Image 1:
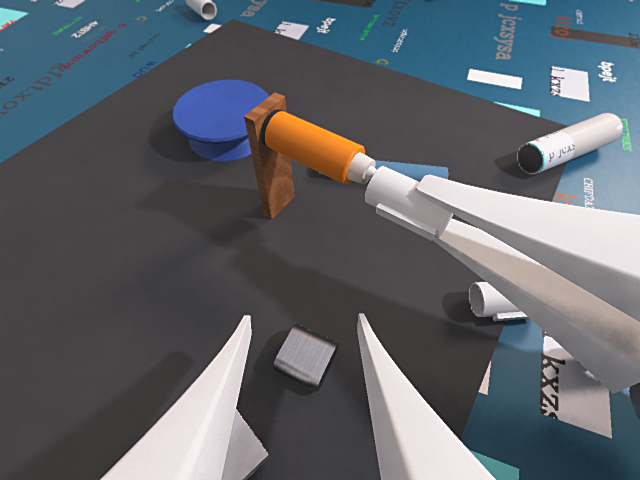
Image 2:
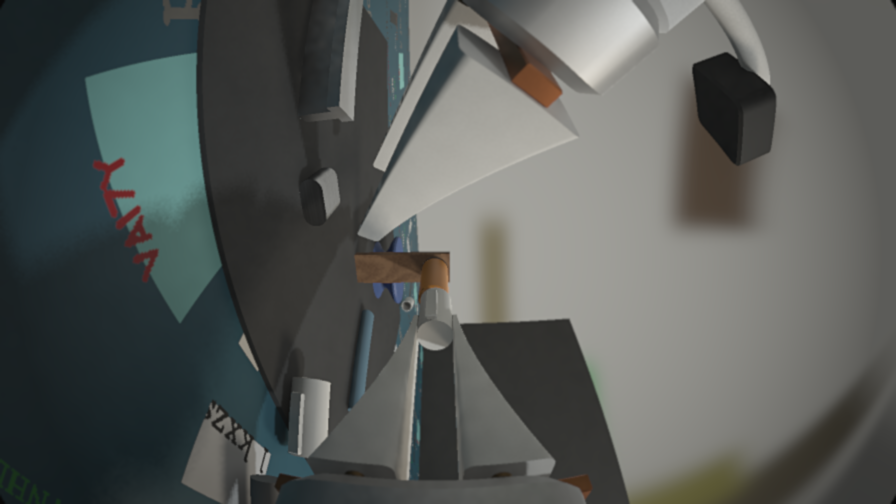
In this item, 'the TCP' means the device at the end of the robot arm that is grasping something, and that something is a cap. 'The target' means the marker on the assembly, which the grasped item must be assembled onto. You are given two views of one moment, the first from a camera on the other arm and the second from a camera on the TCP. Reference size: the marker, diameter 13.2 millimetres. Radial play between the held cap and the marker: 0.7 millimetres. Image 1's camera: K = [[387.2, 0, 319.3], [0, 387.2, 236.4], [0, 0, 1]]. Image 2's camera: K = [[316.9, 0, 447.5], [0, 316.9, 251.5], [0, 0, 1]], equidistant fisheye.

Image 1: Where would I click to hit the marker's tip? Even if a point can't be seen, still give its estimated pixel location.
(378, 177)
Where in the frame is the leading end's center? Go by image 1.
(374, 184)
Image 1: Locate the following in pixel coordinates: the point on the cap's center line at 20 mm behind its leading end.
(416, 204)
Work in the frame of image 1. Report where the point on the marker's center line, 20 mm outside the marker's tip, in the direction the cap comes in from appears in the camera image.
(418, 195)
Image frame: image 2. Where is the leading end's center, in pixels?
(435, 300)
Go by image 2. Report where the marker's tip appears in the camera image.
(432, 309)
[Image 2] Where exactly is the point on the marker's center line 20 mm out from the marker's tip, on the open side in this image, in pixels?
(431, 328)
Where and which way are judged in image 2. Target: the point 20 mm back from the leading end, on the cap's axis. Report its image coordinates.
(435, 319)
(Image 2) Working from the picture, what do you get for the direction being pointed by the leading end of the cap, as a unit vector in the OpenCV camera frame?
[-0.03, -0.34, 0.94]
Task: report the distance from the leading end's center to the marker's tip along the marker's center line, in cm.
0.18
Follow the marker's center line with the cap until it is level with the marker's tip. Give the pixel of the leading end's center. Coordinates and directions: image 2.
(435, 299)
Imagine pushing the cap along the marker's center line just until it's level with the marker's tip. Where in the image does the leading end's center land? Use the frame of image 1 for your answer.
(371, 182)
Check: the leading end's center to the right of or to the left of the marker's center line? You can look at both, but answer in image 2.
Right
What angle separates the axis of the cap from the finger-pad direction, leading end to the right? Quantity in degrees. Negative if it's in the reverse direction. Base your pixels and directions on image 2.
0
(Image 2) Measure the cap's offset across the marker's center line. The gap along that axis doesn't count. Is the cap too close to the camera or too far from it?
Too close
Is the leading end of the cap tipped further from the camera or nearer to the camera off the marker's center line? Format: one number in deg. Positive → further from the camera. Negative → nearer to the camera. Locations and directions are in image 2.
0
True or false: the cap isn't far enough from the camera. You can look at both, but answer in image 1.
True
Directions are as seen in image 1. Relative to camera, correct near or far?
Far
